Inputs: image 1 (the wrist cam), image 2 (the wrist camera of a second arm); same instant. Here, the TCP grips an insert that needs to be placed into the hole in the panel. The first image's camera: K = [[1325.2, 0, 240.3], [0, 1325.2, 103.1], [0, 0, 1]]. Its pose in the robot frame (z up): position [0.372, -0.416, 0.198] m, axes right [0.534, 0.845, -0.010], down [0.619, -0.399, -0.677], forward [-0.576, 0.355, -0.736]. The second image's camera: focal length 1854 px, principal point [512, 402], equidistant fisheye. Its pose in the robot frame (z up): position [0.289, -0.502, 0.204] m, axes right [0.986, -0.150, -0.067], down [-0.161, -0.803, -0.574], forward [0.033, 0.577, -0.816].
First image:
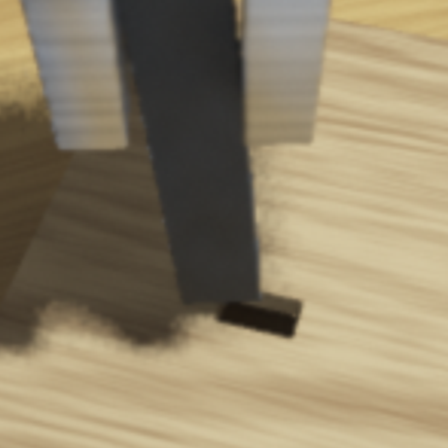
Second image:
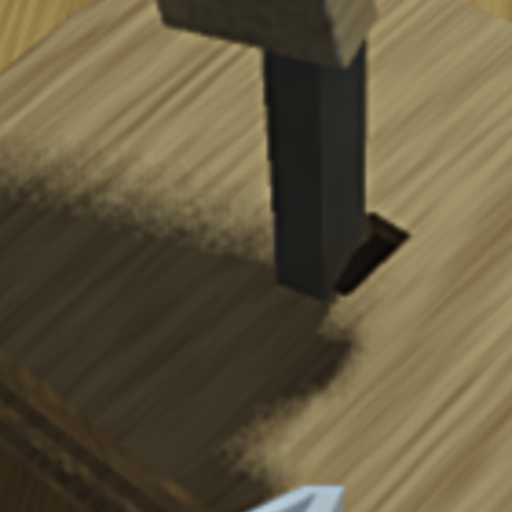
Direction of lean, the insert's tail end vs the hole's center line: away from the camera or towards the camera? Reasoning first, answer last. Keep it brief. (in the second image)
If it were straight, the insert would be seen about 41° from end-on
It's seen about 33° from end-on
Its tail end leans 41 - 33 = 8° towards the camera, so its lower end points away from the camera
Answer: Towards
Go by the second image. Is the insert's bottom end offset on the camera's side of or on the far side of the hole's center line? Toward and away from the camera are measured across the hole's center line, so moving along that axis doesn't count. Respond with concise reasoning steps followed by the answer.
The second image: lower end at [321, 256], hole at [358, 253]
The first image: lower end at [221, 283], hole at [258, 310]
Let g be the gap along the axis, d the offset away from the second image's camera, and s the offset to the right in the second image
s ≈ -4.3 mm
In the second image it looks 0.5 mm out along the axis: 0.65 g + 0.76 d + 0.01 s = 0.5
In the first image it looks -5.4 mm across the axis (right is positive): 0.8 d + 0.6 s = -5.4
Solving: g = 5.0 mm, d = -3.5 mm
Answer: Camera's side
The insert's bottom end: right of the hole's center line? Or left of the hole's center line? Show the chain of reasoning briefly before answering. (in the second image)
Lower end at [321, 256], hole at [358, 253]
Gap along the axis ≈ 5.0 mm
Pushed straight in, it lands at [328, 283]
Its miss has a component of 36.5 px left
Scale that way ≈ 8.4 px/mm
Offset = 36.5 / 8.4 = 4.3 mm
Answer: Left
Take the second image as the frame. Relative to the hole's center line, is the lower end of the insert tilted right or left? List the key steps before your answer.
Lower end at [321, 256]
30 mm back along its center line: [316, 96]
If it were straight, that would be at [280, 73]
The difference has a component of 31.2 px right
At about 9.66 px/mm, that's 31.2 / 9.66 = 3.2 mm
Its tail end leans asin(3.2 / 30) = 6° that way, so its lower end points left
Answer: Left
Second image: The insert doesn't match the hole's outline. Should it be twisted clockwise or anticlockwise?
clockwise
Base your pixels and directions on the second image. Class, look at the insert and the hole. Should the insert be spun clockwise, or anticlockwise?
clockwise
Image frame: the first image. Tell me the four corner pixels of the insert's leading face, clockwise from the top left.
[181, 264], [260, 261], [261, 301], [181, 305]
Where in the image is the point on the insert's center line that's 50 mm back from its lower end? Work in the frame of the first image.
[192, 90]
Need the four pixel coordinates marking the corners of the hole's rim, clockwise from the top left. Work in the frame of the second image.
[303, 271], [371, 209], [413, 235], [346, 299]
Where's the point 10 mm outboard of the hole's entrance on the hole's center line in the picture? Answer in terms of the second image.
[347, 198]
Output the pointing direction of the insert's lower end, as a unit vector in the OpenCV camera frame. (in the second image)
[-0.07, 0.48, 0.87]
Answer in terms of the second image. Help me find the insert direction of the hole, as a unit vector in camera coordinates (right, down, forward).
[0.07, 0.57, 0.82]
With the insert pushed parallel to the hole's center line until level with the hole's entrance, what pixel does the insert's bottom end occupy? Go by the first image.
[222, 302]
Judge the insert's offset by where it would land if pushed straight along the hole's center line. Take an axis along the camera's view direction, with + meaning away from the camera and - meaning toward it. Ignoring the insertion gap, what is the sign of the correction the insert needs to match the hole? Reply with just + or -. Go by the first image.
-
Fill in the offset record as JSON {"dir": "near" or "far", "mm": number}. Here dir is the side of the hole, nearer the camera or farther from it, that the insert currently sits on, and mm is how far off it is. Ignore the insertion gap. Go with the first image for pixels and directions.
{"dir": "far", "mm": 1.5}
